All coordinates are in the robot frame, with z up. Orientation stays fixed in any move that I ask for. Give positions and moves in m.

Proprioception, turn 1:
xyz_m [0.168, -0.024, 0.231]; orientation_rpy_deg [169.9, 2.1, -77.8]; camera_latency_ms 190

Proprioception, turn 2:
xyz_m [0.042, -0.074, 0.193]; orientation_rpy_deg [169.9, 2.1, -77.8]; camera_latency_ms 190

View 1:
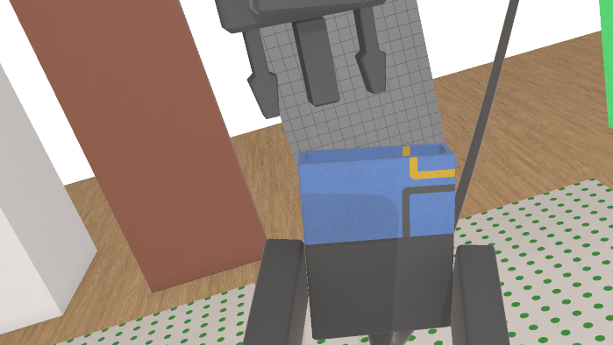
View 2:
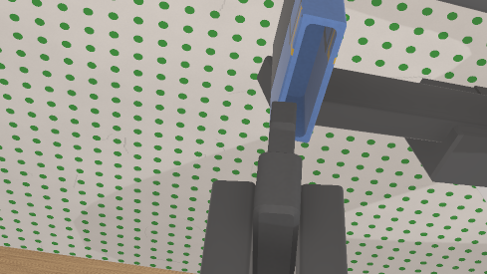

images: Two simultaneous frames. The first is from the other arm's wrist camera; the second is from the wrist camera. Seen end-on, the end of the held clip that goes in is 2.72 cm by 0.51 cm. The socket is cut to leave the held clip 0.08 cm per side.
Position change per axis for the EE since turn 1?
[-0.126, -0.050, -0.038]
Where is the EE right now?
[0.042, -0.074, 0.193]
